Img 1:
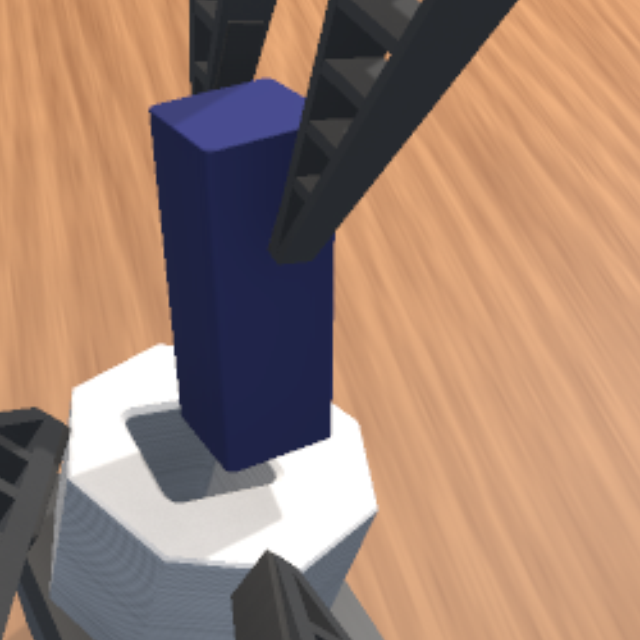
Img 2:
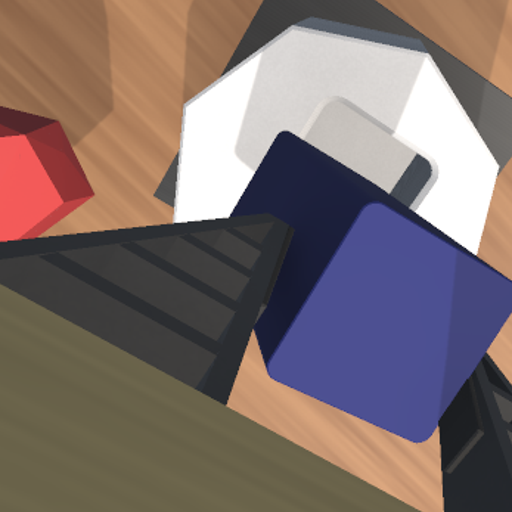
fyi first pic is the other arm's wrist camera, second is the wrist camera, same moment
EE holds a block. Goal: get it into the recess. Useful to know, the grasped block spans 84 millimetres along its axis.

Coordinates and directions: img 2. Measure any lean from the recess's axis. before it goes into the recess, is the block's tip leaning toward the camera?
no

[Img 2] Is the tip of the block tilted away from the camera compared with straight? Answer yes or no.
yes

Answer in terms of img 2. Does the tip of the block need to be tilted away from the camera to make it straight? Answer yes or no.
no

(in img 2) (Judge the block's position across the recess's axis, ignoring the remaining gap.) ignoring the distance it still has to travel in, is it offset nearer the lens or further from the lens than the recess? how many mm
further from the lens, 6 mm

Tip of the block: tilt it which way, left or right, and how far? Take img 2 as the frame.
15° to the right

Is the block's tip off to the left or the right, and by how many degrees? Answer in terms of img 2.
The left, 15°

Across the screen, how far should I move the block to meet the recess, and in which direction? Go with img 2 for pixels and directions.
11 mm to the right

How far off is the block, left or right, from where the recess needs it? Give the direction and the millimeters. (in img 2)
11 mm left
